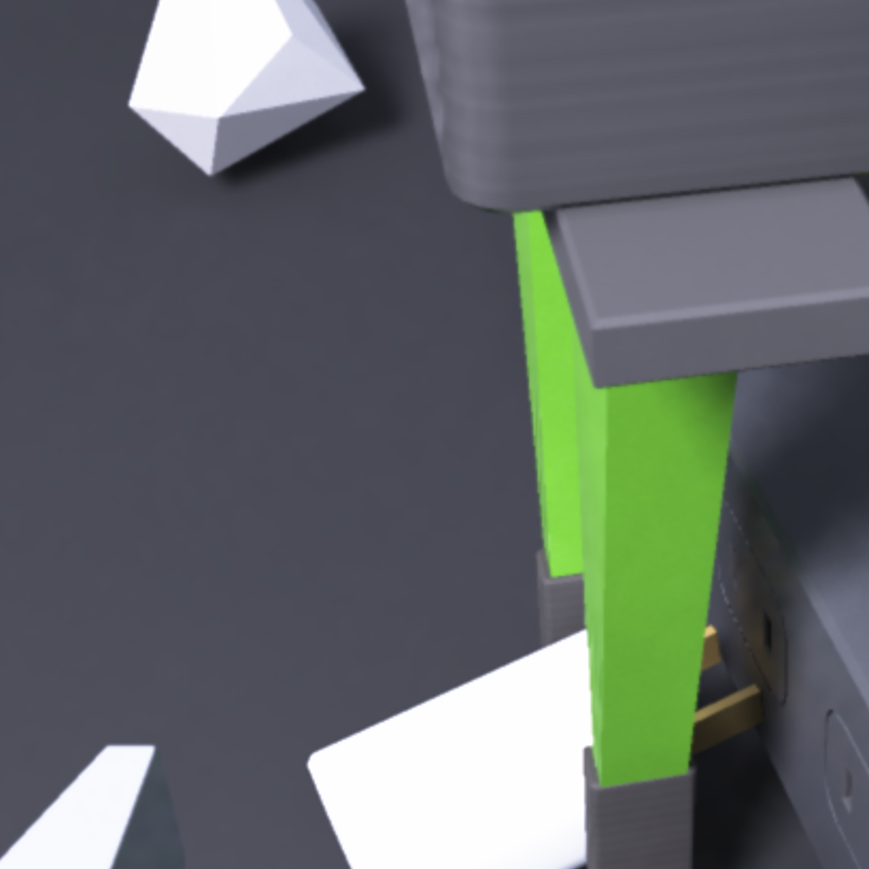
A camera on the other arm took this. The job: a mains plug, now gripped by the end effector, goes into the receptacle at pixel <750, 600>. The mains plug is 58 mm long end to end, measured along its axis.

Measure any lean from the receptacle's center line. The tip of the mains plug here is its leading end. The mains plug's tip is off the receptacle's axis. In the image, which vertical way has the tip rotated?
Up
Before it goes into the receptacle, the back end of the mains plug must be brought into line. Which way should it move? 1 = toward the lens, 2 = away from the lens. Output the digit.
2
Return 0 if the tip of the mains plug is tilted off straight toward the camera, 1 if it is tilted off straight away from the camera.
1
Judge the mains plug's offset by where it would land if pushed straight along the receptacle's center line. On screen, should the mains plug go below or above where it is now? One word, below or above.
above
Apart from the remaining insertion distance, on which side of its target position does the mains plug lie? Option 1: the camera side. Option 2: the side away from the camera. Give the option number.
2
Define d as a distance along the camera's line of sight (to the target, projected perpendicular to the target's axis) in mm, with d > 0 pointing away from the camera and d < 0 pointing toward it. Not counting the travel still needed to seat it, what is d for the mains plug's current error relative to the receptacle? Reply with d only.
12.6
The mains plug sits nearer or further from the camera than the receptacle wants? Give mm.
Further, 12.6 mm.
